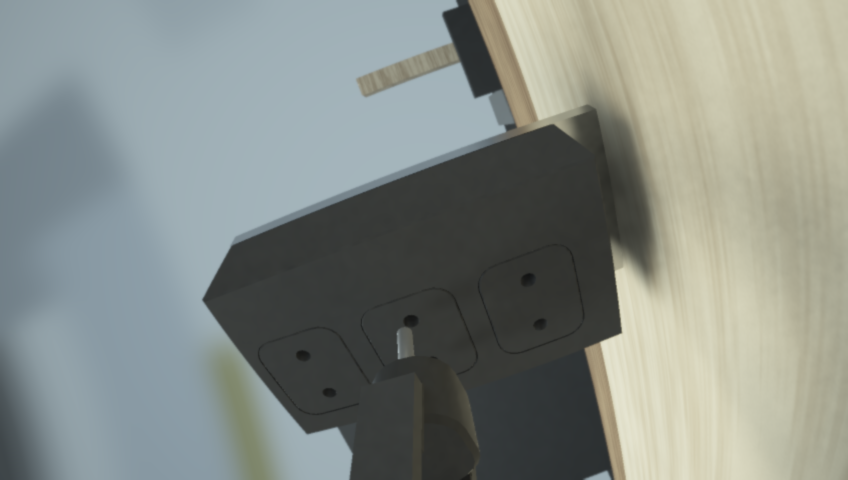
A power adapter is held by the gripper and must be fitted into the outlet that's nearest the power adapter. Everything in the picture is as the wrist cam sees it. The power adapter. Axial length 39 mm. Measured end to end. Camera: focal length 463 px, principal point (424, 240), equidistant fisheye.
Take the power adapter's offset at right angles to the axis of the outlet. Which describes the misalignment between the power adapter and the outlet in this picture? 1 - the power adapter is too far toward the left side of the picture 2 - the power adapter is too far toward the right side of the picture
1

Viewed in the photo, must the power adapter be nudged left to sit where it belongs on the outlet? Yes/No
No

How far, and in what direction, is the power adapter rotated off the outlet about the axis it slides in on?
2.8 degrees counterclockwise

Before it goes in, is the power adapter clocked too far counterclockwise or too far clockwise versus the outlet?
counterclockwise

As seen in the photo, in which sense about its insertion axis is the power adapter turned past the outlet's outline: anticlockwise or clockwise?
anticlockwise

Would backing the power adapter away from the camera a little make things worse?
No

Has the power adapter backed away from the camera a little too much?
No
